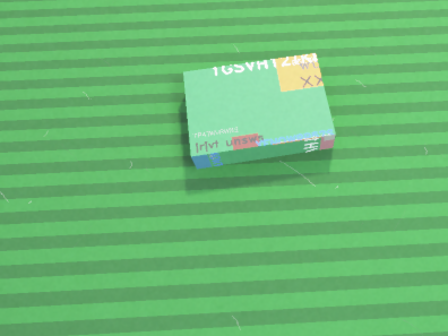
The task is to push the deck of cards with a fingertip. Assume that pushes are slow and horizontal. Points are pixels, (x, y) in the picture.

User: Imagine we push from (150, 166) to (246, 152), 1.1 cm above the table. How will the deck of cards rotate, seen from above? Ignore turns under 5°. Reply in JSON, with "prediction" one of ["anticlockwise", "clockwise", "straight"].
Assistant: {"prediction": "anticlockwise"}
